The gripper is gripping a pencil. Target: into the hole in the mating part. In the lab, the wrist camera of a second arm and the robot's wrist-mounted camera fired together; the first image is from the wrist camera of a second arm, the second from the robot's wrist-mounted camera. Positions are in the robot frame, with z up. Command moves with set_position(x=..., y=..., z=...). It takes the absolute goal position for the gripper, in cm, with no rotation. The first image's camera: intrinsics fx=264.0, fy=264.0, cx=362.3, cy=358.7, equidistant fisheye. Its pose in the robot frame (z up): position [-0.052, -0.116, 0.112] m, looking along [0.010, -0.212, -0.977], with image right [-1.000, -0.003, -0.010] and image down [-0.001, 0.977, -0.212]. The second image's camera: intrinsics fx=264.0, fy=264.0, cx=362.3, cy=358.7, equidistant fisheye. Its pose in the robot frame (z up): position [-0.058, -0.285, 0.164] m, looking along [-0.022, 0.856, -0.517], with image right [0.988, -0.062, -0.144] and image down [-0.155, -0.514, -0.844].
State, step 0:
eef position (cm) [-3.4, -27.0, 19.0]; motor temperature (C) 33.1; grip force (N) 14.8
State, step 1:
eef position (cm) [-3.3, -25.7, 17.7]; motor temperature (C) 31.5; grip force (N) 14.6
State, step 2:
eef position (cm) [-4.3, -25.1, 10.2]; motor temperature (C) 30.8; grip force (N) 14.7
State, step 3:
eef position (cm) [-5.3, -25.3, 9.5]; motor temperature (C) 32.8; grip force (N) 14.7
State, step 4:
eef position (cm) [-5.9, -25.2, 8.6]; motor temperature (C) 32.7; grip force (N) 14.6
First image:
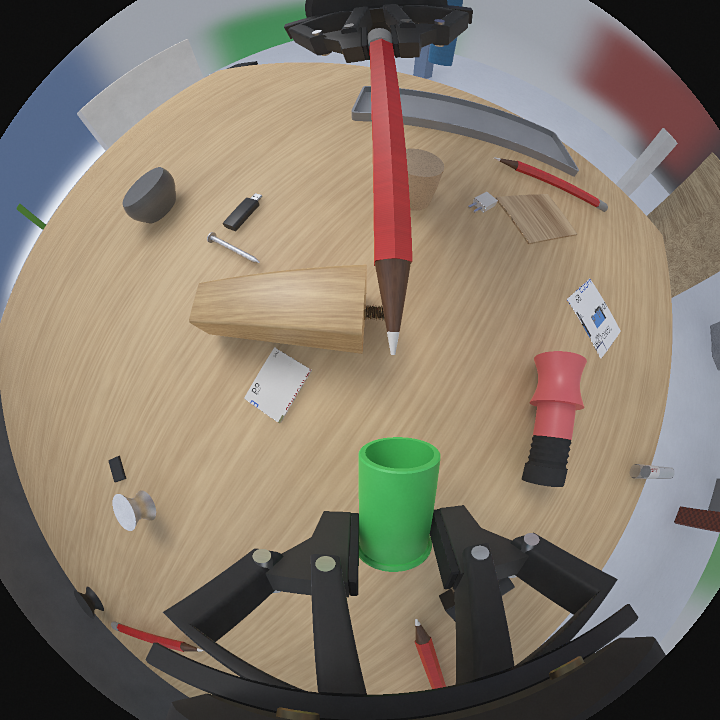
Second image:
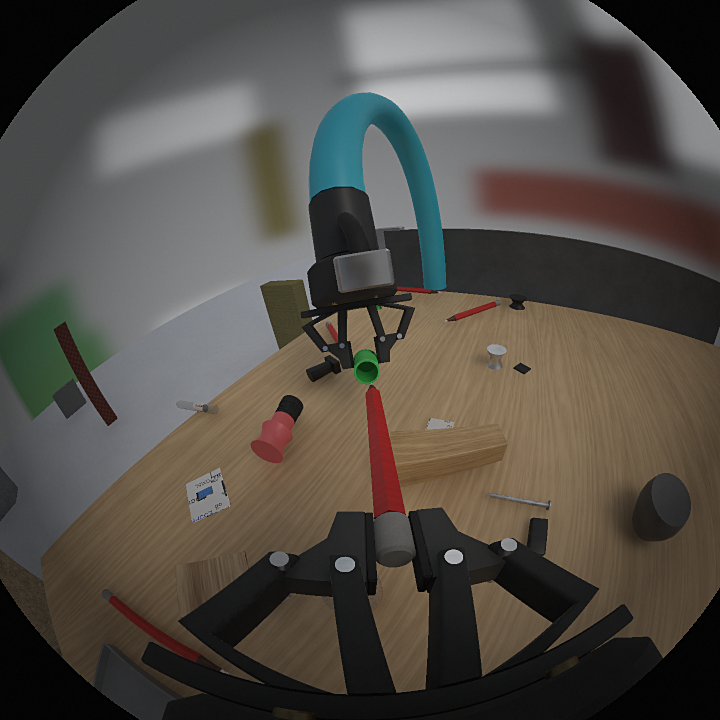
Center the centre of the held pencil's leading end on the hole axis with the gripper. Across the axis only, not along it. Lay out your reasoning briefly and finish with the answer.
Now at [-5.9, -25.2, 8.6]
Move by [-0.2, 0.1, 0.2]
x: -5.9 - 0.2 = -6.1
y: -25.2 + 0.1 = -25.1
z: 8.6 + 0.2 = 8.8
So: set_position(x=-6.1, y=-25.1, z=8.8)
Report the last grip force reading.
14.6 N
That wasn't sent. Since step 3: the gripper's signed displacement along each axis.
[-0.6, 0.1, -0.9]
